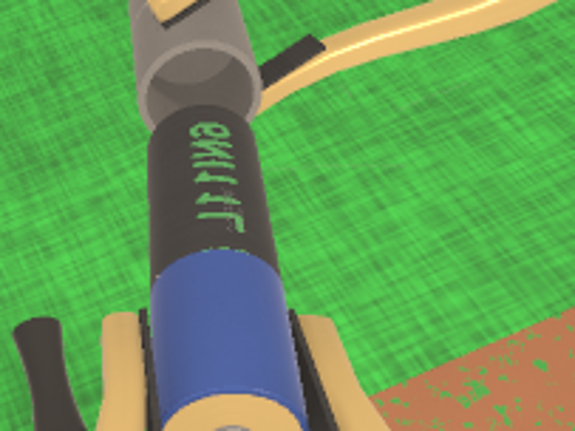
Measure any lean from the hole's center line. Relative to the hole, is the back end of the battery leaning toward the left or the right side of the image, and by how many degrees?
Toward the left side, 2 degrees

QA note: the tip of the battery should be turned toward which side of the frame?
Left

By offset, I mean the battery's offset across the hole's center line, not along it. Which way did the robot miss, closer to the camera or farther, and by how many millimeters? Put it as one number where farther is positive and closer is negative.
+2.2 mm

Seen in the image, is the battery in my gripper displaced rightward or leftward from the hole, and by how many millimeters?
Leftward, 1.6 mm
